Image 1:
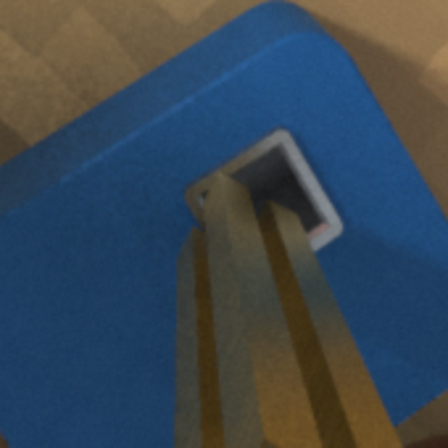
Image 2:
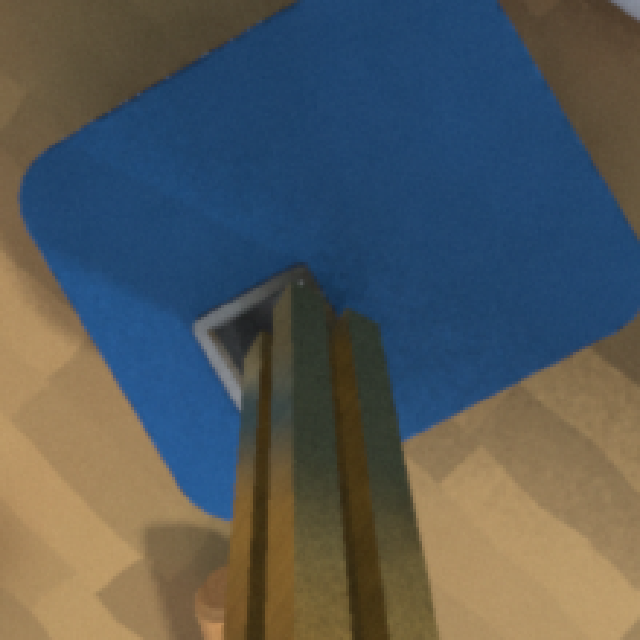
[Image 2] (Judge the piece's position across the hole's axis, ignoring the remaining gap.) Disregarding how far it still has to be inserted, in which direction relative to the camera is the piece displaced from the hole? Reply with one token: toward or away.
toward
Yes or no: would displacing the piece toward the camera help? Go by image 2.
No
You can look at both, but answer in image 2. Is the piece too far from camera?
No
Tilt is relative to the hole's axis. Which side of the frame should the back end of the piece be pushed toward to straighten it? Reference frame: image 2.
Left
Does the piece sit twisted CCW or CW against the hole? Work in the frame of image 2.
It sits twisted 31° CCW.
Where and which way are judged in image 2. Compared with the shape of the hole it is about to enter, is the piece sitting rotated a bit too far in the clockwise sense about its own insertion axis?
No
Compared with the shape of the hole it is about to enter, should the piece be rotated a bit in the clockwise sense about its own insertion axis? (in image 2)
Yes
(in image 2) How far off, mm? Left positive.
-5 mm
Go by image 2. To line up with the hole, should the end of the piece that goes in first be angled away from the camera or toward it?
away
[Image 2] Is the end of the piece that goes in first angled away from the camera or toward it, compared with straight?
toward
